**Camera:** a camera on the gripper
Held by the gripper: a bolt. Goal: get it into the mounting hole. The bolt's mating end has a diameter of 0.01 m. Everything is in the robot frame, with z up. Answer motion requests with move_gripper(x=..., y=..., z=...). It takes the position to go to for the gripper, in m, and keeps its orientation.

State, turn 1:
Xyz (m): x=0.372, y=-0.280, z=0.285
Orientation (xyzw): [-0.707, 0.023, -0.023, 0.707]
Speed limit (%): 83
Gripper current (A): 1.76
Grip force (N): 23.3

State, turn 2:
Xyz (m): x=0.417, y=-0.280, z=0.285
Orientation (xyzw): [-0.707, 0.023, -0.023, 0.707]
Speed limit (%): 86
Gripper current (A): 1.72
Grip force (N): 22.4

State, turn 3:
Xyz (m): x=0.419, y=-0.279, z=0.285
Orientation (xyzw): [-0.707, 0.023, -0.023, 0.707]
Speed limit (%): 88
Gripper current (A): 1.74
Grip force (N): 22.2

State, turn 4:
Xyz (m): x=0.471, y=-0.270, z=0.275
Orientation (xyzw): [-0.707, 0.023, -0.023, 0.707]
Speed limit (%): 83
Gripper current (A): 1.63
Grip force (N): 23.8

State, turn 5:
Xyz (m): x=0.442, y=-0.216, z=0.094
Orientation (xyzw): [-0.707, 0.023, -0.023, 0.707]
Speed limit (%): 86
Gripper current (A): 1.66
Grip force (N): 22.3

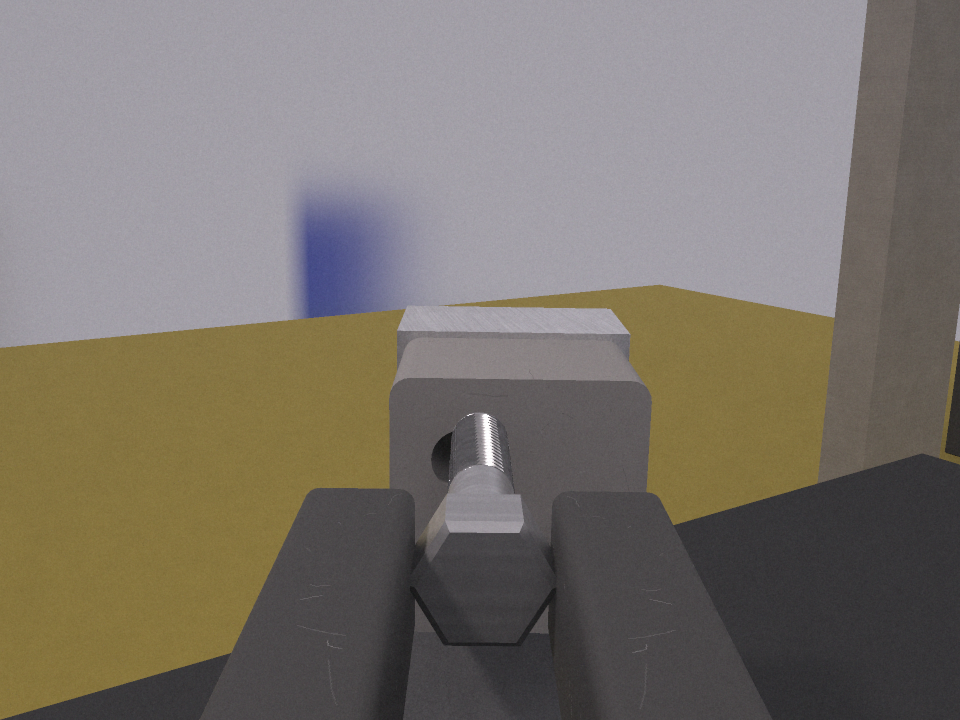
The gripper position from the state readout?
x=0.442, y=-0.216, z=0.094
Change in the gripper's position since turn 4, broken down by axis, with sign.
x=-0.029, y=0.054, z=-0.181
